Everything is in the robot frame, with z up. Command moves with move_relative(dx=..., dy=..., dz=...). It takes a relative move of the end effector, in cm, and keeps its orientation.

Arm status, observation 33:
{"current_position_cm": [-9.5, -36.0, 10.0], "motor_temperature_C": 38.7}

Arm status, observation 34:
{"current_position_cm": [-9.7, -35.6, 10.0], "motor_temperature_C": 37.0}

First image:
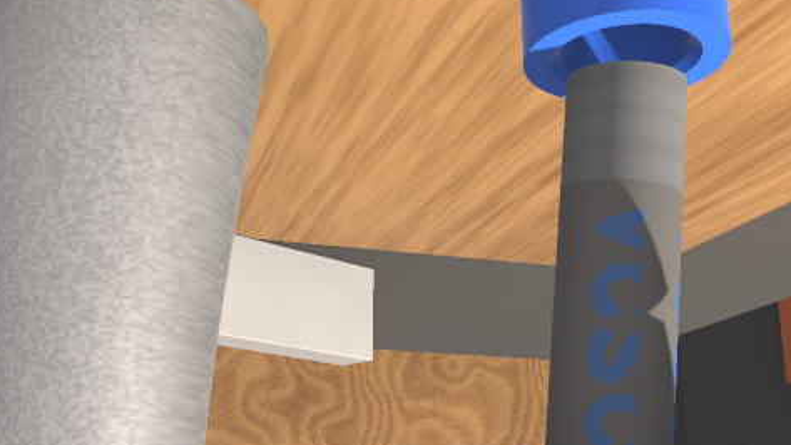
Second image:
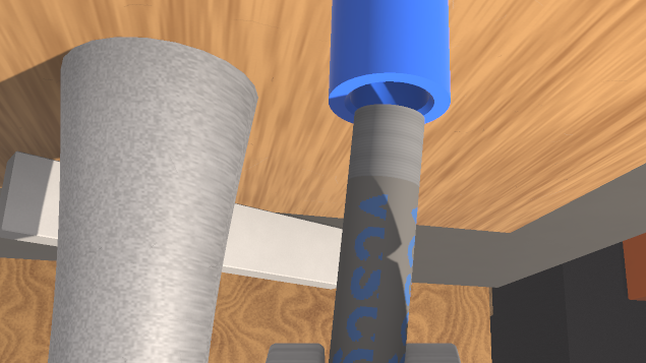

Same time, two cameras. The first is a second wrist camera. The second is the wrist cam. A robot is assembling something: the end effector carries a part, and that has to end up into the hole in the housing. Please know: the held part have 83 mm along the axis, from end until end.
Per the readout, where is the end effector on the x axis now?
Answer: -9.7 cm
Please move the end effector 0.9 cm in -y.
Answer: move_relative(dx=0.0, dy=-0.9, dz=0.0)
